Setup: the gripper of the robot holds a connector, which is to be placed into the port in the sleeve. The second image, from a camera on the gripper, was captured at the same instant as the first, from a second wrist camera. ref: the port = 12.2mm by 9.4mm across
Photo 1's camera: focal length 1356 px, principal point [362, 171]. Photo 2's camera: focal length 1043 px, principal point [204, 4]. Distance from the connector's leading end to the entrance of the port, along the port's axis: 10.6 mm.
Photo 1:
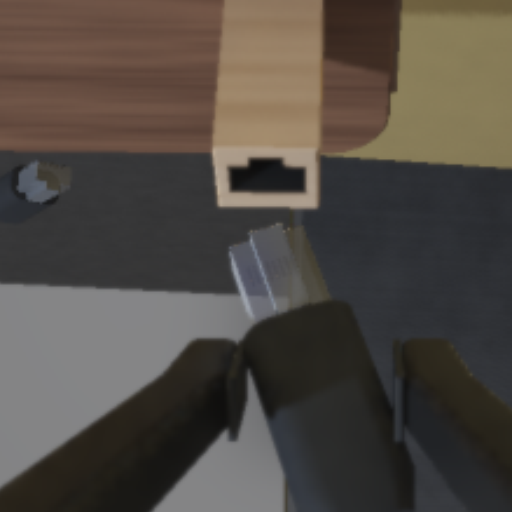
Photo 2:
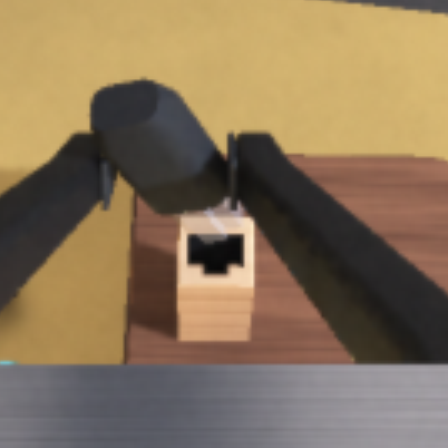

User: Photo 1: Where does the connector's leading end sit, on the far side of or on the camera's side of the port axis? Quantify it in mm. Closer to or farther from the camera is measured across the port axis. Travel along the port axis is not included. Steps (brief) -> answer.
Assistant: Photo 1: tip at [267, 246], port at [267, 179]
Photo 2: tip at [215, 216], port at [215, 249]
Let g be the gap along the axis, d the offset away from photo 1's camera, and s the offset to the right in photo 1
s ≈ 0.5 mm
In photo 1 it looks 10.2 mm out along the axis: 0.81 g + 0.59 d = 10.2
In photo 2 it looks 6.6 mm out along the axis: 0.38 g + 0.93 d + 0.05 s = 6.6
Solving: g = 10.6 mm, d = 2.7 mm
Answer: Far side, 2.7 mm
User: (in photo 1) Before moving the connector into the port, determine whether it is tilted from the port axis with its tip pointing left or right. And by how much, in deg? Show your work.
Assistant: Tip at [267, 246]
30 mm back along its center line: [329, 416]
If it were straight, that would be at [258, 426]
The difference has a component of 70.6 px right
At about 7.12 px/mm, that's 70.6 / 7.12 = 9.9 mm
Its back end leans asin(9.9 / 30) = 19° that way, so its tip points left
Answer: Left, 19 deg
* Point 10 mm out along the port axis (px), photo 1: [264, 233]
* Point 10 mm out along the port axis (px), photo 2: [216, 230]
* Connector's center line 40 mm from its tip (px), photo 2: [141, 125]
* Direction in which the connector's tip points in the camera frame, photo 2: [0.33, 0.55, 0.77]
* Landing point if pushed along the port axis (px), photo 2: [214, 236]
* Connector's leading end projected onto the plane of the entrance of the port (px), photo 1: [269, 190]
